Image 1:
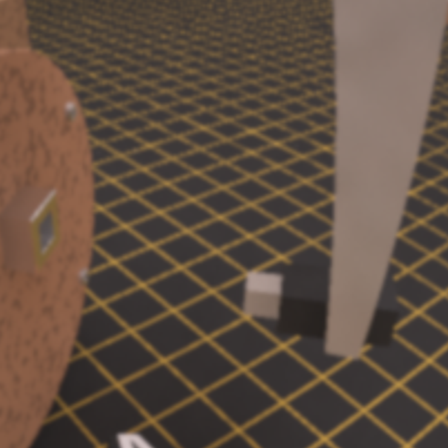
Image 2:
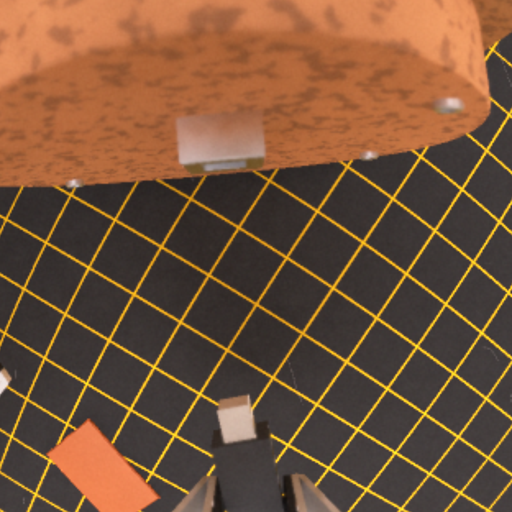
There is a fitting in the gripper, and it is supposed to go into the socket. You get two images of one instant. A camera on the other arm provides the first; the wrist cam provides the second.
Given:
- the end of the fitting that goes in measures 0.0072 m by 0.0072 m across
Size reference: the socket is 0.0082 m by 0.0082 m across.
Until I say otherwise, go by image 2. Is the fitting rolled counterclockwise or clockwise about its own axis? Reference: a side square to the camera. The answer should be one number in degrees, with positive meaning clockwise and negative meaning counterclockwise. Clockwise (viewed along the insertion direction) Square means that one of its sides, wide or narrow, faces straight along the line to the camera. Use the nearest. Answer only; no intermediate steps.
-6
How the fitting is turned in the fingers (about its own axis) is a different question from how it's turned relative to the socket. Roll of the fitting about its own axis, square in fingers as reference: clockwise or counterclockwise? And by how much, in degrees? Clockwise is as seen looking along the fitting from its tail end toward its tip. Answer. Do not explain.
0 degrees
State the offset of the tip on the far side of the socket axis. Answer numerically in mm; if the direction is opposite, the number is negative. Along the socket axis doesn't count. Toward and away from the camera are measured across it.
6.3
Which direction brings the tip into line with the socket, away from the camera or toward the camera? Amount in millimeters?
Toward, 6.3 mm
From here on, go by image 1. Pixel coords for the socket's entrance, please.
(46, 231)
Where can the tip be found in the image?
(245, 292)
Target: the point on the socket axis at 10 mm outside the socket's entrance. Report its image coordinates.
(84, 236)
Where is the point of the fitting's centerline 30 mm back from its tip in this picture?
(370, 308)
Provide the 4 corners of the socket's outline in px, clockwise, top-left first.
(51, 209), (54, 236), (42, 253), (38, 226)
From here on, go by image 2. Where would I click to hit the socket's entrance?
(224, 166)
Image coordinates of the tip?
(233, 402)
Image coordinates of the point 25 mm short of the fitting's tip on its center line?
(254, 495)
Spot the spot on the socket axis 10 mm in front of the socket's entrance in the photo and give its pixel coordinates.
(228, 215)
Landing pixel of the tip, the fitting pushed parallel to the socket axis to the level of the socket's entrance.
(212, 171)
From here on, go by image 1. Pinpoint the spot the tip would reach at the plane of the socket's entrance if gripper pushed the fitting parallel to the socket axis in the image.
(44, 257)
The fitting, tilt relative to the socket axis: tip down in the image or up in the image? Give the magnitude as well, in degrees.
Down, 3 degrees
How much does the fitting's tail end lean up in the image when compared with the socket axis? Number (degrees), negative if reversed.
3
